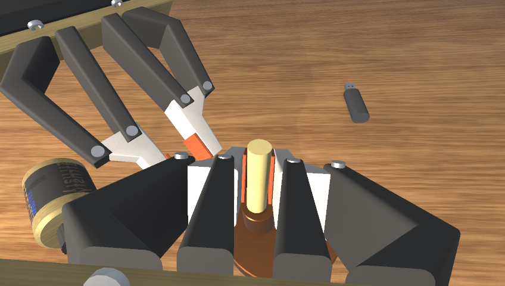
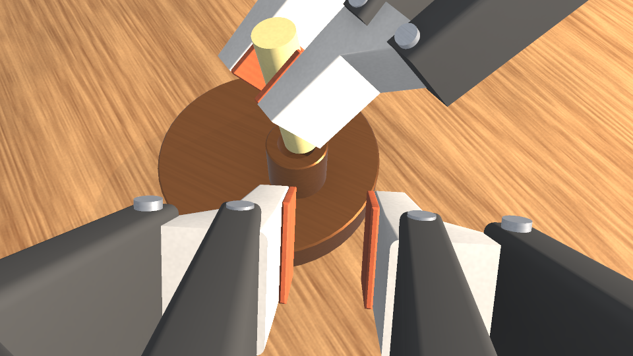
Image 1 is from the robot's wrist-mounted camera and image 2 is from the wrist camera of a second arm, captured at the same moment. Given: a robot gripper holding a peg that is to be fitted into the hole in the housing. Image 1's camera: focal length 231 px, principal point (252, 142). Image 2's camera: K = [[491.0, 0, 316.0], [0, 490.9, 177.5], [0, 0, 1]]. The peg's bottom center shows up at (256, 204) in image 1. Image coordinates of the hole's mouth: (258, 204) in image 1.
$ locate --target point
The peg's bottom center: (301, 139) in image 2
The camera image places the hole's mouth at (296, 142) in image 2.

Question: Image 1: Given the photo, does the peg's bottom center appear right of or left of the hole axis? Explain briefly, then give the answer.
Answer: Bottom at (256, 204), hole at (258, 204)
Gap along the axis ≈ 1.9 mm
Pushed straight in, it lands at (256, 206)
Its miss has a component of 1.9 px left
Scale that way ≈ 1.89 px/mm
Offset = 1.9 / 1.89 = 1.0 mm
Answer: left
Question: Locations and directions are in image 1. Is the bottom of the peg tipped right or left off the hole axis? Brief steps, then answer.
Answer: Bottom at (256, 204)
30 mm back along its center line: (258, 163)
If it were straight, that would be at (252, 169)
The difference has a component of 6.7 px right
At about 2.31 px/mm, that's 6.7 / 2.31 = 2.9 mm
Its rear end leans asin(2.9 / 30) = 6° that way, so its bottom points left
Answer: left
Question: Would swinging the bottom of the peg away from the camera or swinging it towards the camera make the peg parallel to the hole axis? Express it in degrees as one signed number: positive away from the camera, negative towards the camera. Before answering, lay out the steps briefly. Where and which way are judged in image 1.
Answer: If it were straight, the peg would be seen about 29° from end-on
It's seen about 36° from end-on
Its rear end leans 36 - 29 = 7° away from the camera, so its bottom points towards the camera
Answer: 7
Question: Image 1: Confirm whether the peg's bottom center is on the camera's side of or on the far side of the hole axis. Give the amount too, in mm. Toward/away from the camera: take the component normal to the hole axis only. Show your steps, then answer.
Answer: Image 1: bottom at (256, 204), hole at (258, 204)
Image 2: bottom at (301, 139), hole at (296, 142)
Let g be the gap along the axis, d the offset away from image 1's camera, and s the offset to the right in image 1
s ≈ -1.0 mm
In image 1 it looks 0.1 mm out along the axis: 0.48 g + 0.88 d + 0.01 s = 0.1
In image 2 it looks 1.0 mm out along the axis: 0.6 g - 0.5 d + 0.62 s = 1.0
Solving: g = 1.9 mm, d = -0.9 mm
Answer: 0.9 mm to the camera's side
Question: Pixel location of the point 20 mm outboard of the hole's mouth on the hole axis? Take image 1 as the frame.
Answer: (256, 183)
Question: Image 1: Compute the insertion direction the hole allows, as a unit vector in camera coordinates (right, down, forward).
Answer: [0.07, 0.69, 0.72]
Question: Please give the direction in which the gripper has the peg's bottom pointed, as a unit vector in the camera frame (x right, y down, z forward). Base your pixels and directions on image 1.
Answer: [-0.02, 0.78, 0.63]
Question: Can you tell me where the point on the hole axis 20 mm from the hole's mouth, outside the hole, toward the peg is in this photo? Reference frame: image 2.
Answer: (295, 95)
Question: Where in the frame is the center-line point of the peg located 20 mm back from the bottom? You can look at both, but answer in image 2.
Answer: (289, 92)
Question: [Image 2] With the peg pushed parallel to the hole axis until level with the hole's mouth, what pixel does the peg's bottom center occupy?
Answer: (301, 143)
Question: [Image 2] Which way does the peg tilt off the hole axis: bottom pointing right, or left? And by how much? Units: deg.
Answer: 9 deg right
